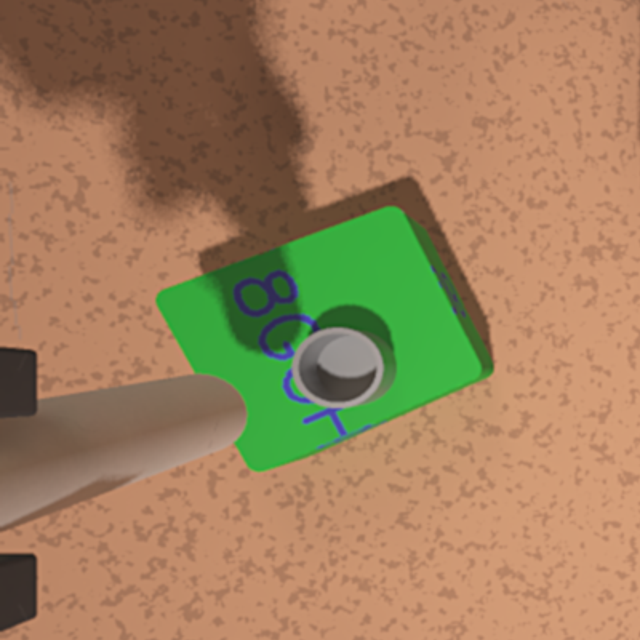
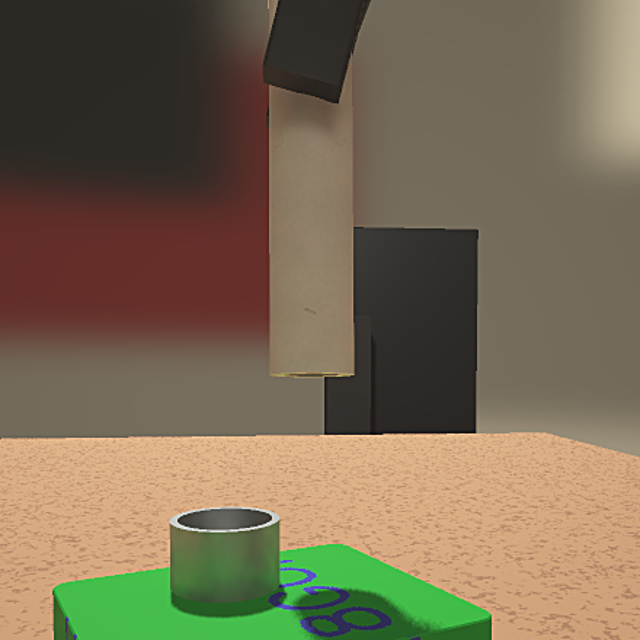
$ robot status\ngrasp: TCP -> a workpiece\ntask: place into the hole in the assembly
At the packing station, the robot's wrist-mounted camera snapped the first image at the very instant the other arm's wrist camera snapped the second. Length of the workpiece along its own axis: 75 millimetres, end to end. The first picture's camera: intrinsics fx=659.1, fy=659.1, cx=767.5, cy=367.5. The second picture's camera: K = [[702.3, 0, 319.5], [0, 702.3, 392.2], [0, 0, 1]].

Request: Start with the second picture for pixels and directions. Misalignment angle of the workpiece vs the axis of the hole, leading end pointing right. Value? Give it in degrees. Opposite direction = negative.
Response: 0
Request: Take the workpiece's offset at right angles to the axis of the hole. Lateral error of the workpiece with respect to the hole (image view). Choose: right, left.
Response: Right
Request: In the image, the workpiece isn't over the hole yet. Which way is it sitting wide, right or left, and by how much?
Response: Right, 16.3 mm
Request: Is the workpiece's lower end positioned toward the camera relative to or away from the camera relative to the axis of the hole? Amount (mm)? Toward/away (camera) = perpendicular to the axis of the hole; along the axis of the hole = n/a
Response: away, 8.8 mm
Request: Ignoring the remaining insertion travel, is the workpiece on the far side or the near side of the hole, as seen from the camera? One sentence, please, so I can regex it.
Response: It is on the far side.
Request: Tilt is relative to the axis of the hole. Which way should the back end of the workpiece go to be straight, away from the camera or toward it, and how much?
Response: Toward the camera, 5 degrees.
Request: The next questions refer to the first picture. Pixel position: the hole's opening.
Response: (338, 368)
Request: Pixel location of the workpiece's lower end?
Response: (199, 413)
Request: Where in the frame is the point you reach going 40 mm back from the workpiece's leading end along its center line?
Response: (38, 457)
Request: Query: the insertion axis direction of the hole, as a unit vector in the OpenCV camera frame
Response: [-0.25, 0.00, 0.97]
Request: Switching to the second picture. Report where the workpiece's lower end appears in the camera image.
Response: (312, 375)
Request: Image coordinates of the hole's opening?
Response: (225, 518)
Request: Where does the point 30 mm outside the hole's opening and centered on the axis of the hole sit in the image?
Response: (224, 352)
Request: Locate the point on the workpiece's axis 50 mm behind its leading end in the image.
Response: (310, 119)
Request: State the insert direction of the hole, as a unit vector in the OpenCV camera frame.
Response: [0.00, 1.00, 0.05]
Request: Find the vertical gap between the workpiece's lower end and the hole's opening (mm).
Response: 25.7 mm
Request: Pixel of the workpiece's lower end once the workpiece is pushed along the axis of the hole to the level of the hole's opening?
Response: (312, 506)
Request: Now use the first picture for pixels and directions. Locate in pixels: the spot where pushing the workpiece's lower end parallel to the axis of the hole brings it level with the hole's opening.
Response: (262, 406)
